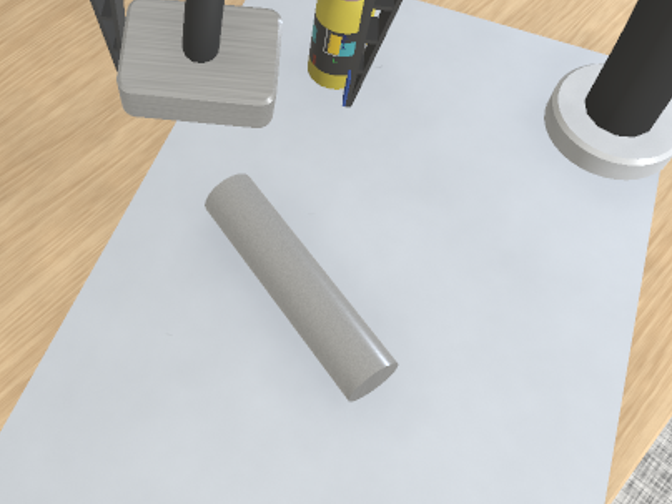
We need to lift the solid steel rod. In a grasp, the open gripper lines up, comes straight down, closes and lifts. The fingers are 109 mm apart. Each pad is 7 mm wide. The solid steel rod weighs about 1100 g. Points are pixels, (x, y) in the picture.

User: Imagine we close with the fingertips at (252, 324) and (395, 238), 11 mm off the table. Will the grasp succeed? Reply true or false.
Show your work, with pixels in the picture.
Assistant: Way in: clear.
The fingers overlap it by 24 mm from their tips.
Width at the pads: 34 mm
Once gripped, the pads press on it head-on.
Weight: about 1100 g
Center of mass: (295, 281), 7 mm horizontally from the middle of where it's gripped
The pads can hold that.
Answer: true
